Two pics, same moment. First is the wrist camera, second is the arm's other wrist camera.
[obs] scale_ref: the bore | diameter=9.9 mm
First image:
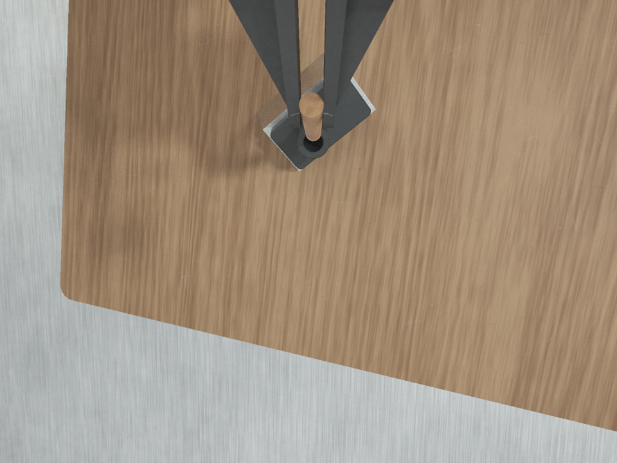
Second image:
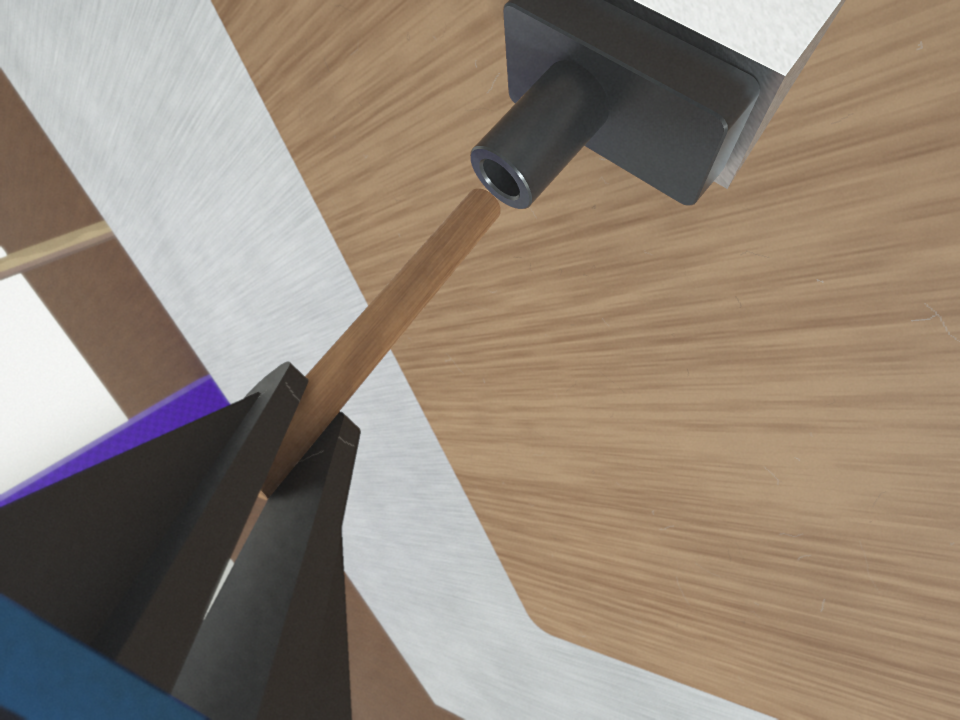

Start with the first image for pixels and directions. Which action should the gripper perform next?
Swing the gripped round peg's back end 3.0° right and 20.3° toward the bottom of the picture, pivoting on its tip. Shift the gripped round peg 7 mm toward the bottom of the picture. Then guide it straight in.
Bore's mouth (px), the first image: (313, 142)
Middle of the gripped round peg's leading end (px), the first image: (313, 133)
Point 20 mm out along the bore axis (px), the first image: (315, 154)
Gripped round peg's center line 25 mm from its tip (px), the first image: (312, 125)
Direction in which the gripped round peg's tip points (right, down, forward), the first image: [0.02, -0.13, 0.99]
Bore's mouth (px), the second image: (499, 179)
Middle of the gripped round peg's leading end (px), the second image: (484, 205)
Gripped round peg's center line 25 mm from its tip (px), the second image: (413, 287)
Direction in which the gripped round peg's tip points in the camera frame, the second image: [0.49, -0.71, 0.51]
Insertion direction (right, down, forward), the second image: [0.64, -0.74, 0.19]
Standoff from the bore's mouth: 9 mm
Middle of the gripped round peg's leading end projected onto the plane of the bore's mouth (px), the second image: (513, 172)
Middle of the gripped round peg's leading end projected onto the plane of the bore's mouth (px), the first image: (312, 128)

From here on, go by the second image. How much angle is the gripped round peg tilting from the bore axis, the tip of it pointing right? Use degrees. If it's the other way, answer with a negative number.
-1.4

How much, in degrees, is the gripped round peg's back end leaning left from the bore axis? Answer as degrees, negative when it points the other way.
-1.4

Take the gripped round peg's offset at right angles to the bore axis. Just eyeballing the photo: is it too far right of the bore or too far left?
It's too far right.

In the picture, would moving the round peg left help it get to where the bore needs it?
Yes
